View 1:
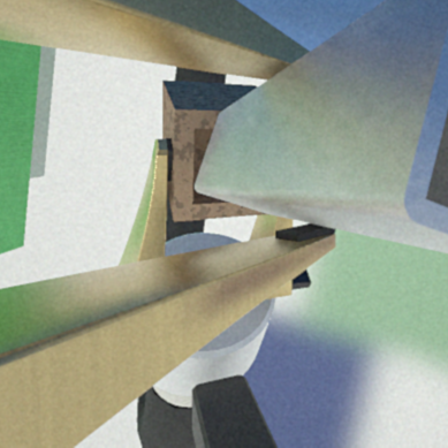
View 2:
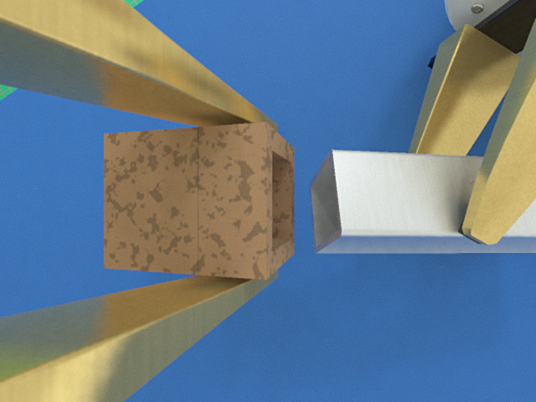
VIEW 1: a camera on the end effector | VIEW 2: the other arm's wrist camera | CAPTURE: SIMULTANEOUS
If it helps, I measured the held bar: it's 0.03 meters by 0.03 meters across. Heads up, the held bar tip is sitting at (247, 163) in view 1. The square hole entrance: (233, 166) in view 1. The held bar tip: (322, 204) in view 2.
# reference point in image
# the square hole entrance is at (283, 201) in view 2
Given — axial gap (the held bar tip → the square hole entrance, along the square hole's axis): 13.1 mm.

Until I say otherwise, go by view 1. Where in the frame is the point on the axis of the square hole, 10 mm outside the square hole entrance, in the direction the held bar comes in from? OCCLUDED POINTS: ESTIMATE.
(239, 176)
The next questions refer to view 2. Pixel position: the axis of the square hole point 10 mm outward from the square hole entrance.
(311, 201)
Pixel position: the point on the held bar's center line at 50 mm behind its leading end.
(449, 207)
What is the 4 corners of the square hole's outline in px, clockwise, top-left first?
(272, 150), (291, 162), (291, 239), (272, 251)
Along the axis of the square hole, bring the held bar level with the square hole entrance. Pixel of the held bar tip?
(286, 204)
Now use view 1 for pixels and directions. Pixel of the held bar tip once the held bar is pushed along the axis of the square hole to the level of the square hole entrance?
(238, 151)
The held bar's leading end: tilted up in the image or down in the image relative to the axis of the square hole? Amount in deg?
down, 23°
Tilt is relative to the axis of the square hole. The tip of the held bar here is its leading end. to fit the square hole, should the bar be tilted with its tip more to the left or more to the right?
right
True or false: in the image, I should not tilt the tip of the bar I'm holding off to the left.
True
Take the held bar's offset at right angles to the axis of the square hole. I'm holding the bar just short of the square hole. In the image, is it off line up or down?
up
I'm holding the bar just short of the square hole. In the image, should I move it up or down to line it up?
down
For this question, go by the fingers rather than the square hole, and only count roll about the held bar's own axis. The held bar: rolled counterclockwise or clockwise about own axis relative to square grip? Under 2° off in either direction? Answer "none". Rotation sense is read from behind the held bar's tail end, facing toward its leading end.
clockwise
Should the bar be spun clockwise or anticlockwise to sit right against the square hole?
anticlockwise
